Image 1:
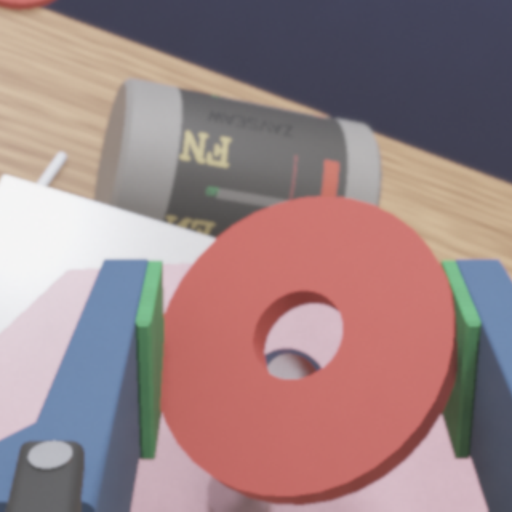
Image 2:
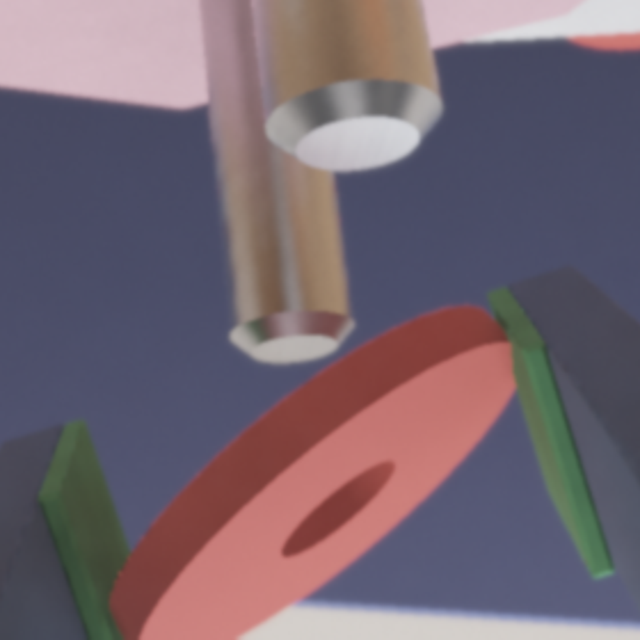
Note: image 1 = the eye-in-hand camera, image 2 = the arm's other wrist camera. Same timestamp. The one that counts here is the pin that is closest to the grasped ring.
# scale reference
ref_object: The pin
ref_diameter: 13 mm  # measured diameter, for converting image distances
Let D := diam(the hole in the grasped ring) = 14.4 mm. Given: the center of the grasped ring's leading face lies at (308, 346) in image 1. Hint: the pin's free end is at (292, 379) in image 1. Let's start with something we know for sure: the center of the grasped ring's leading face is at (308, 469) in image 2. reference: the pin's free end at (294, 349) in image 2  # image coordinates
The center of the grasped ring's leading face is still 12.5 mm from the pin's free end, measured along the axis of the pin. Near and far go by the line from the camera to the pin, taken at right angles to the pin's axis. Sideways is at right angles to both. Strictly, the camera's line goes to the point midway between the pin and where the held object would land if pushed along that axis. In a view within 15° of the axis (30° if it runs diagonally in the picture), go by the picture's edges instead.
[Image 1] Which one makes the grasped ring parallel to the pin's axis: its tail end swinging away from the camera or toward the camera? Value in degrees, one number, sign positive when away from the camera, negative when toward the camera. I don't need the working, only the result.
15.5
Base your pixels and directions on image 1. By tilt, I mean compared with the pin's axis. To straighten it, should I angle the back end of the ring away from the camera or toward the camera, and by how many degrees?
Away from the camera, 15.5 degrees
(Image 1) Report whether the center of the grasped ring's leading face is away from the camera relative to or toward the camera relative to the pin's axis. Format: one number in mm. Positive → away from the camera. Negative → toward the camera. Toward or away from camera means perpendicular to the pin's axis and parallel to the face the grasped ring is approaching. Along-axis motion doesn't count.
0.0
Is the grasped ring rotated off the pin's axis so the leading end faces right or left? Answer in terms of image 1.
Right
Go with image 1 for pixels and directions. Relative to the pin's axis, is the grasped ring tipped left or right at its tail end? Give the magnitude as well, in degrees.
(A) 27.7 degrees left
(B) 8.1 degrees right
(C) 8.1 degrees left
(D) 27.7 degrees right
A
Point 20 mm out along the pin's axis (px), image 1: (318, 324)
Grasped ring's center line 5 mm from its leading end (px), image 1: (297, 333)
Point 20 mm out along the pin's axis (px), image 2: (317, 547)
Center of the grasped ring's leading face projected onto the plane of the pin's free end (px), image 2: (294, 349)
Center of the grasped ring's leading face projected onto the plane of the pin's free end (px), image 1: (292, 379)
